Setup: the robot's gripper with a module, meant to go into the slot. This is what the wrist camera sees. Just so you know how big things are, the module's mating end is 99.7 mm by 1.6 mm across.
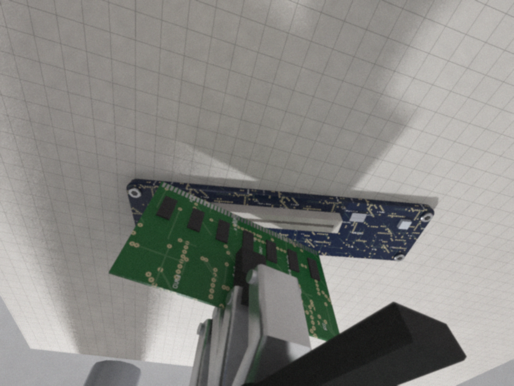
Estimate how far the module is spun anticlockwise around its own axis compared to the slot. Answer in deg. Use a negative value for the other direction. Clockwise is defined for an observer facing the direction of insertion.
-25

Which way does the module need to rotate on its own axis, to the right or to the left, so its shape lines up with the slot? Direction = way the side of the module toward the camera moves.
Left

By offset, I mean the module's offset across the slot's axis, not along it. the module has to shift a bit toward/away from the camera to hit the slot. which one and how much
away, 2 mm

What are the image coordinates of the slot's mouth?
(248, 219)

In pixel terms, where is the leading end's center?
(248, 221)

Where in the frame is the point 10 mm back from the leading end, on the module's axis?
(247, 233)

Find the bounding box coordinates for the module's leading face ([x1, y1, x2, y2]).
[166, 183, 314, 251]

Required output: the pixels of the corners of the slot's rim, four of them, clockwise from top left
(164, 211), (330, 225), (329, 227), (164, 214)

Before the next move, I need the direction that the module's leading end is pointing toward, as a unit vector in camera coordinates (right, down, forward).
[0.00, -0.58, 0.81]

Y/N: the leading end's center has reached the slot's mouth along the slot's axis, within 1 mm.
No

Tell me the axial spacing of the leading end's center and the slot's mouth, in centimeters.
0.3

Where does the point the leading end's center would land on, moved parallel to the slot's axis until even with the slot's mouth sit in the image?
(248, 217)
